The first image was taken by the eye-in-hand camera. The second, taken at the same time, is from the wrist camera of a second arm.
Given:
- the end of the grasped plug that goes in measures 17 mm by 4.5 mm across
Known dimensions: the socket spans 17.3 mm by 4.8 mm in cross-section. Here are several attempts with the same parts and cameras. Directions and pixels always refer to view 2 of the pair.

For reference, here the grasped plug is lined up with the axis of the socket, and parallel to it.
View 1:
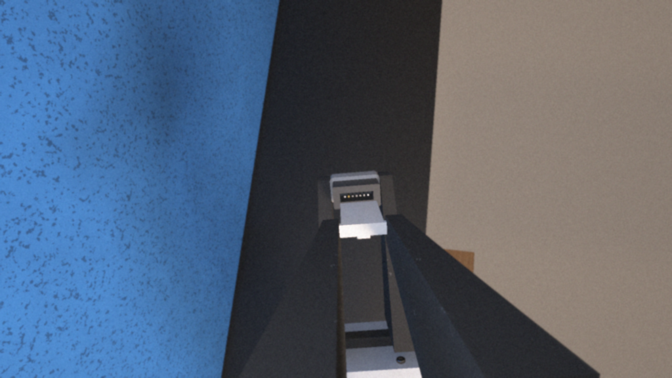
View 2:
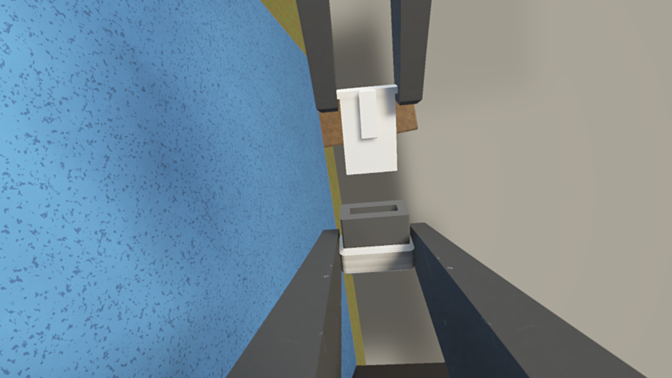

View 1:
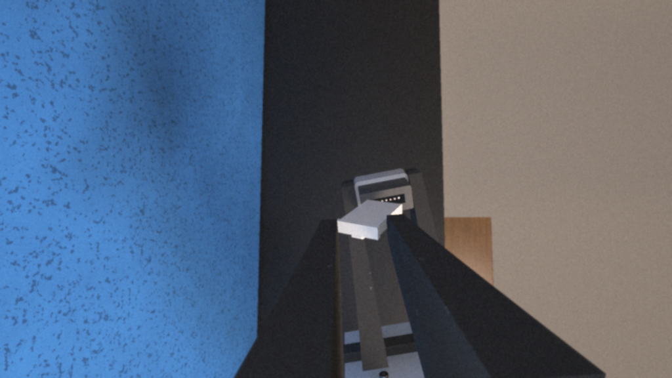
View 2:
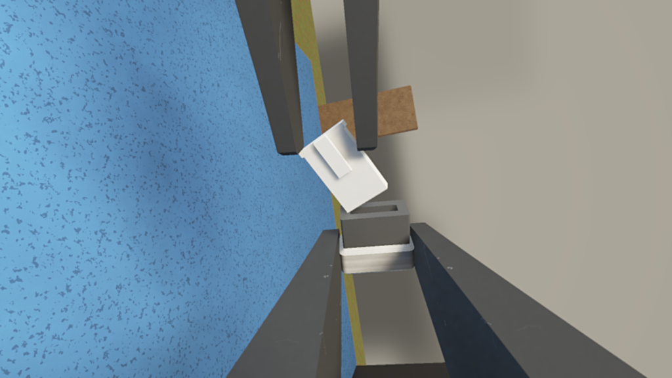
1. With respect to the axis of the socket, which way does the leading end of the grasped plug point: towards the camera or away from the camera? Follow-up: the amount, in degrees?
5 degrees towards

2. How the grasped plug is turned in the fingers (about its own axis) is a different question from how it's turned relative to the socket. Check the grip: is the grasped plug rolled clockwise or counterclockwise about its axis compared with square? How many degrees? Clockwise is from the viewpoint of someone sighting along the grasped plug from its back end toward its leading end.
1 degree clockwise

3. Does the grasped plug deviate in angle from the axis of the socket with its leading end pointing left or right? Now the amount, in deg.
32 degrees right

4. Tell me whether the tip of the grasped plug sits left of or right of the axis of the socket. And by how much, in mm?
1.8 mm left
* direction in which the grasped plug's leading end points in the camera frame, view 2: [0.60, 0.77, 0.23]
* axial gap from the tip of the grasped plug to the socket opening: 4.6 mm
